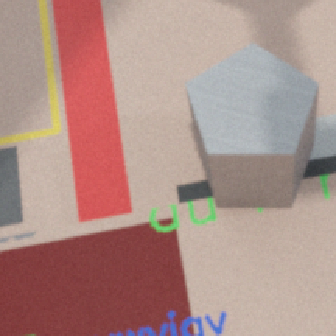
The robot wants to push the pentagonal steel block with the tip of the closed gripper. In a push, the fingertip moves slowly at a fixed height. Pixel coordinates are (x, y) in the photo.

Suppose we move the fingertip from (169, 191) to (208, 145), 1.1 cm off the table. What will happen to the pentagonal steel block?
It slides, and turns clockwise by about 15° (seen from above).
